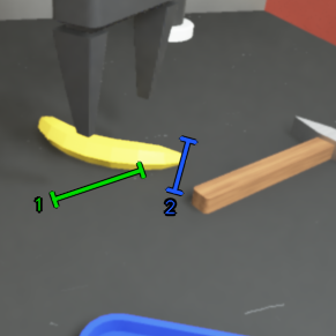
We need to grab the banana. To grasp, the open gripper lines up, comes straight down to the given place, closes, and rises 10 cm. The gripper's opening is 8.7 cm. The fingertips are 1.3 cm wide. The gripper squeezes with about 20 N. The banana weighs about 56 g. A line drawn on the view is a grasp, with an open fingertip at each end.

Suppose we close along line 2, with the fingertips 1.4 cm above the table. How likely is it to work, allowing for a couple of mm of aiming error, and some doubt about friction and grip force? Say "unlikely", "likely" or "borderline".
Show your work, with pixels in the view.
Open fingertips: (174, 191) and (188, 140)
Way in: clear.
Between the pads: nothing. They close 0.4 cm short of it.
Answer: unlikely
